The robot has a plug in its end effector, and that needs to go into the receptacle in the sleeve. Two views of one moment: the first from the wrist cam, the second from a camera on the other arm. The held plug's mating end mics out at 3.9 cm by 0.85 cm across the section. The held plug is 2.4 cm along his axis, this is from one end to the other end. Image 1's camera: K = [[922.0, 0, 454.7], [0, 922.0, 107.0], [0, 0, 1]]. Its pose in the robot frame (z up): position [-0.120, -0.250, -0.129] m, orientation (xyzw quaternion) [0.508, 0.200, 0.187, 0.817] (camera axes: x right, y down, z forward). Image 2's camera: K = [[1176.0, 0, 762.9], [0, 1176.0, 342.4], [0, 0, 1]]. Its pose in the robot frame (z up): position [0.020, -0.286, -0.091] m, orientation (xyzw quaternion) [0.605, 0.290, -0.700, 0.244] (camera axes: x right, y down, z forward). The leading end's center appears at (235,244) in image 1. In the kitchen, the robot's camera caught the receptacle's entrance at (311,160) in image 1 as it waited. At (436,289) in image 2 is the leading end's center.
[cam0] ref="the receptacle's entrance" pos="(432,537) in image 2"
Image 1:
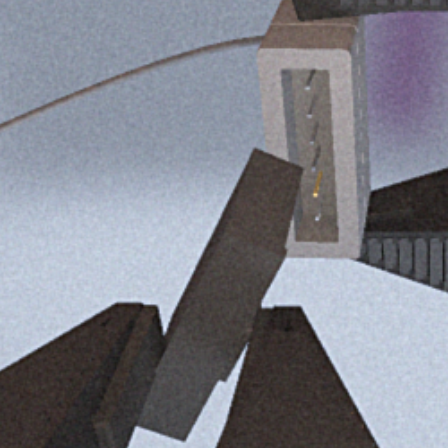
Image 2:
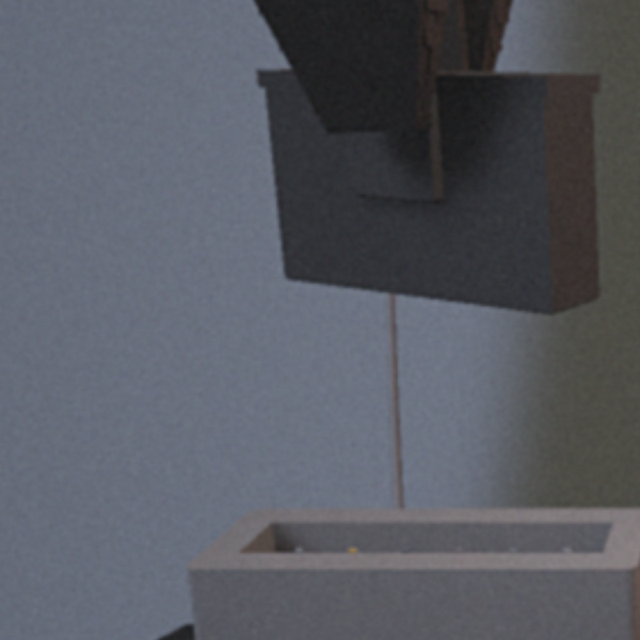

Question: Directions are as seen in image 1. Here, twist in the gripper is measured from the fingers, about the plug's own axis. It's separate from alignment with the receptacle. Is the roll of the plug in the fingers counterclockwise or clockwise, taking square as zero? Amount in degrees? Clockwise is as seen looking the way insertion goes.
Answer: 27 degrees clockwise
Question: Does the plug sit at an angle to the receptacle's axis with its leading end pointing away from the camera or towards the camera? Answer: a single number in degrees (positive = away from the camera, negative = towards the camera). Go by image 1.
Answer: 1
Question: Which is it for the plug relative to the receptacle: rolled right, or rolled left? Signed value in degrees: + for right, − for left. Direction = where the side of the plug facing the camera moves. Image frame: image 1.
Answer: 27
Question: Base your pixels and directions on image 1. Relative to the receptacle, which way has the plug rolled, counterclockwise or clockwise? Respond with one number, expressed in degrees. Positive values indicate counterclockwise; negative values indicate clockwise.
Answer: -27
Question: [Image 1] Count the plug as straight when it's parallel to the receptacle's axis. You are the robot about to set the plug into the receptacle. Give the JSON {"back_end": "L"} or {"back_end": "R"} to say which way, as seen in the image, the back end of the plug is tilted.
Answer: {"back_end": "R"}
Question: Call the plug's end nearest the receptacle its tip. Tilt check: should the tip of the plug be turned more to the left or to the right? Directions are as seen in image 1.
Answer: right
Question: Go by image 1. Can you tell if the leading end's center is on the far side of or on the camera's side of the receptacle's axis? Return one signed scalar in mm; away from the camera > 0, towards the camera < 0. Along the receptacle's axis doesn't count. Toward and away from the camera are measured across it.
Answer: 3.1
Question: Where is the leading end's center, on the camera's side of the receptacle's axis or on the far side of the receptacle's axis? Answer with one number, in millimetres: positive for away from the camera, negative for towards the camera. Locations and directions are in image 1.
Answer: 3.1
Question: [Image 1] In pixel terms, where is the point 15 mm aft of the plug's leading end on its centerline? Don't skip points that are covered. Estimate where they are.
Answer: (216,303)
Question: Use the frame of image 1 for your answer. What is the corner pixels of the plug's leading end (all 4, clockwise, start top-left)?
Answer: (254,146), (304,166), (217,331), (172,314)
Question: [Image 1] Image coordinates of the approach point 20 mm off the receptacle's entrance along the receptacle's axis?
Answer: (294,221)
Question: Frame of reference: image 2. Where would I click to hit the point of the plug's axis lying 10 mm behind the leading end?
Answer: (430,202)
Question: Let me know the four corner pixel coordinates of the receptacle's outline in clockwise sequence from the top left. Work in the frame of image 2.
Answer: (238,553), (272,522), (613,522), (603,553)
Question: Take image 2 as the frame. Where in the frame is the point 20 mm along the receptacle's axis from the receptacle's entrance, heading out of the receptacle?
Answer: (420,363)
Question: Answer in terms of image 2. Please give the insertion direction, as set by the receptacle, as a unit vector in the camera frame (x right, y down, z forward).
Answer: [0.00, 0.97, 0.23]
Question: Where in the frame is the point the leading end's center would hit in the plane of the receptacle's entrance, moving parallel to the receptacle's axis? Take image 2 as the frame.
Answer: (450,508)
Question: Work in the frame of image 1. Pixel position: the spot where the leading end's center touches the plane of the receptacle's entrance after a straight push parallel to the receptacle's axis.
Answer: (265,160)
